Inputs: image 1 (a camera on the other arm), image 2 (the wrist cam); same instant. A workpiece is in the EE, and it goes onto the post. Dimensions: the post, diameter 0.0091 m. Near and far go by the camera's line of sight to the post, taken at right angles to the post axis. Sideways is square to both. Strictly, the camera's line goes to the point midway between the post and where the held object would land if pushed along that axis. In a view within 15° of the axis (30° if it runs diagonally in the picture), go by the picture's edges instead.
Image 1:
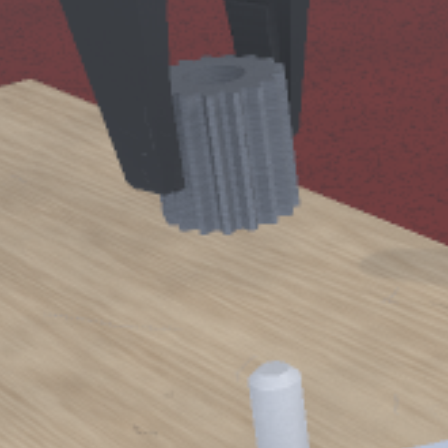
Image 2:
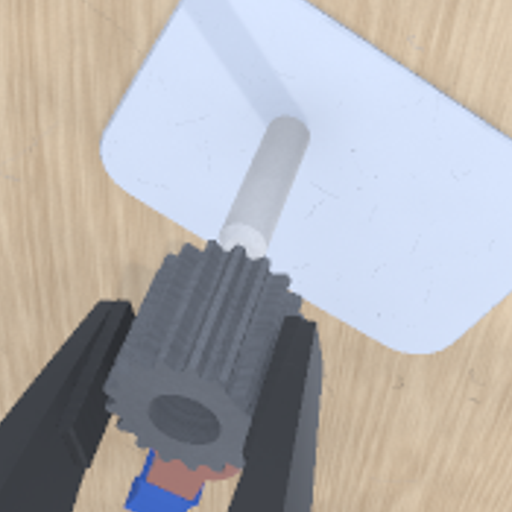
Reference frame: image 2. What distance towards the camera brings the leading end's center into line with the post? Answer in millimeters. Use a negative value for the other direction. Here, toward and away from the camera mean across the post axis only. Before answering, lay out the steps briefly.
Image 2: leading end at (229, 299), post at (239, 250)
Image 1: leading end at (231, 208), post at (273, 368)
Let g be the gap along the axis, d the offset away from image 2's camera, and s the offset to the right in image 2
s ≈ 1.4 mm
In image 2 it looks 7.5 mm out along the axis: 0.71 g + 0.7 d = 7.5
In image 1 it looks 28.3 mm out along the axis: 0.89 g - 0.43 d + 0.15 s = 28.3
Solving: g = 24.7 mm, d = -14.3 mm
So: -14.3
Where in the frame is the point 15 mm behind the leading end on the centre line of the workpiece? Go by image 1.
(220, 124)
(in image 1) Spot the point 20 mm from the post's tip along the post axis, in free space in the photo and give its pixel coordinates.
(259, 261)
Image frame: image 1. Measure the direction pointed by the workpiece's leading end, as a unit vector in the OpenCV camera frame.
[0.05, 0.88, 0.48]
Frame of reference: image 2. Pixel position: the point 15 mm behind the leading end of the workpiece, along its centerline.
(201, 373)
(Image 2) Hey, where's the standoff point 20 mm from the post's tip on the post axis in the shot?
(207, 331)
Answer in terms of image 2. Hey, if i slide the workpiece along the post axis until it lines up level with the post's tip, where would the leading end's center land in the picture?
(270, 197)
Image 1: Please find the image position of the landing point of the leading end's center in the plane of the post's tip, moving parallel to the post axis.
(249, 335)
